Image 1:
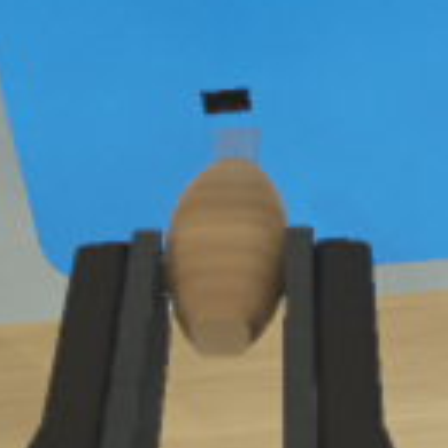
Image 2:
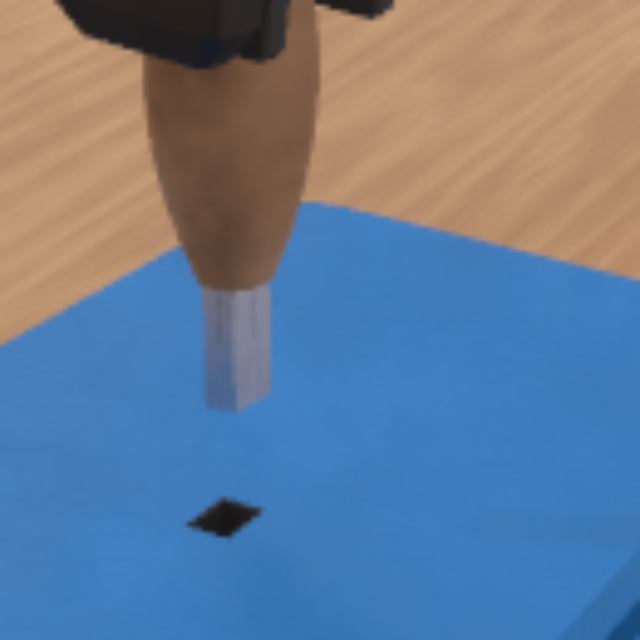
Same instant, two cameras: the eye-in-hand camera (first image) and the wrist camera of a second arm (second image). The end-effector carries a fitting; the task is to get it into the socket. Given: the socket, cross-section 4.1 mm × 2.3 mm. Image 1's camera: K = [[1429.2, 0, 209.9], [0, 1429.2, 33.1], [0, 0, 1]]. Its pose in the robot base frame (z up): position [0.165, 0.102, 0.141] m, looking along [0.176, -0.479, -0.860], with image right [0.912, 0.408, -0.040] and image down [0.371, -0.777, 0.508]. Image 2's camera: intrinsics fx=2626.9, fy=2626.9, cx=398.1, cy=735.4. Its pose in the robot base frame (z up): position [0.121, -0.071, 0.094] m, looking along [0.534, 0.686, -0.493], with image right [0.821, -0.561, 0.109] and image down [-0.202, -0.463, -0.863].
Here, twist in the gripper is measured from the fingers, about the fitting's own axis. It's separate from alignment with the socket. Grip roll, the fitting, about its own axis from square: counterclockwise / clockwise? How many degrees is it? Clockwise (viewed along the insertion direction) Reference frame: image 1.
0 degrees
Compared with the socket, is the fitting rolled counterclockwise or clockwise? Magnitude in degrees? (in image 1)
clockwise, 4 degrees
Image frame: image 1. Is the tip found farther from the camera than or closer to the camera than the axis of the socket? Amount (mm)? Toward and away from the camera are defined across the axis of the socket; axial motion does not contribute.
closer, 1 mm
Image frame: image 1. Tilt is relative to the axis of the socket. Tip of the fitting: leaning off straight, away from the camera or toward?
Away
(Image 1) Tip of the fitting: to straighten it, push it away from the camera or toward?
Toward
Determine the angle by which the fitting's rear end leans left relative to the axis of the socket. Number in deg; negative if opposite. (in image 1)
1
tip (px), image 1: [237, 137]
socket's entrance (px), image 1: [226, 101]
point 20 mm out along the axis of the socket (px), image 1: [218, 243]
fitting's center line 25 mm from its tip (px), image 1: [222, 309]
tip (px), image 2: [238, 400]
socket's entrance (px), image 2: [225, 517]
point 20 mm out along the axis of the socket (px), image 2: [255, 154]
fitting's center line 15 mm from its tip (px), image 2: [233, 117]
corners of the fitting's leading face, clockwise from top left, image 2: [205, 407], [241, 387], [270, 392], [235, 413]
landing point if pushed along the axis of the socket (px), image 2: [229, 507]
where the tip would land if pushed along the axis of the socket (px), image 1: [239, 97]
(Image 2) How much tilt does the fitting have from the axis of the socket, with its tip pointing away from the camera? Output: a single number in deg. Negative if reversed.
-2
